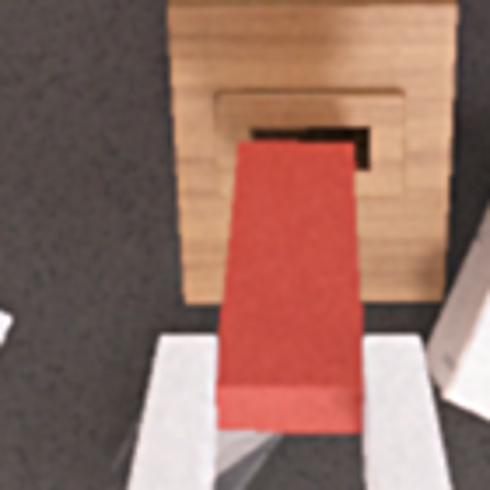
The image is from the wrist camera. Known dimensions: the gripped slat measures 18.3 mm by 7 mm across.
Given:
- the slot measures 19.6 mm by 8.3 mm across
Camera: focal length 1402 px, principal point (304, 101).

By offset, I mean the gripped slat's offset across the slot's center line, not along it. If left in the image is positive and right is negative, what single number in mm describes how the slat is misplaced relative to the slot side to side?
+2.4 mm
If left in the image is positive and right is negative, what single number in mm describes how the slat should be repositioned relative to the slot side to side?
-2.4 mm
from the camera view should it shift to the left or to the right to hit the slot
to the right
